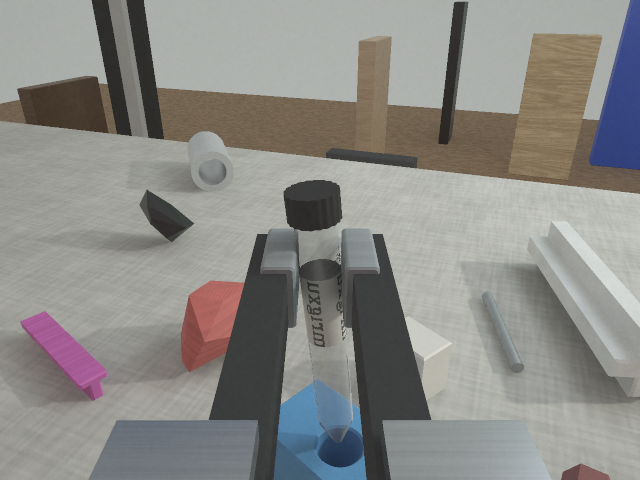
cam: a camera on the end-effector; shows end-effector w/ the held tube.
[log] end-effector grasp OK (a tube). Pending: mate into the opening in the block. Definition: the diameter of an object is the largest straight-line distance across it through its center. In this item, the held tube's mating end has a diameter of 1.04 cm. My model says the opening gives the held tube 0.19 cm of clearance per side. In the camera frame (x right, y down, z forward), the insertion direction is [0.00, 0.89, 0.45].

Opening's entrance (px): (339, 445)
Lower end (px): (337, 439)
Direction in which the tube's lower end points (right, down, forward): [0.09, 0.88, 0.46]
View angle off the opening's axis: 40 degrees
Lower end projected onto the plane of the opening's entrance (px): (337, 440)
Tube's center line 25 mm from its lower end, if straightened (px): (339, 376)
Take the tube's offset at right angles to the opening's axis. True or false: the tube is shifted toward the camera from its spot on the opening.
False
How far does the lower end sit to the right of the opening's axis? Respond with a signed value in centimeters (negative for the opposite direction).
0.0
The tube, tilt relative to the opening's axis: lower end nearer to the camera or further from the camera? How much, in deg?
1 degree further
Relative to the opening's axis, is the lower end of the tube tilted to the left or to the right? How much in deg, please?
5 degrees right
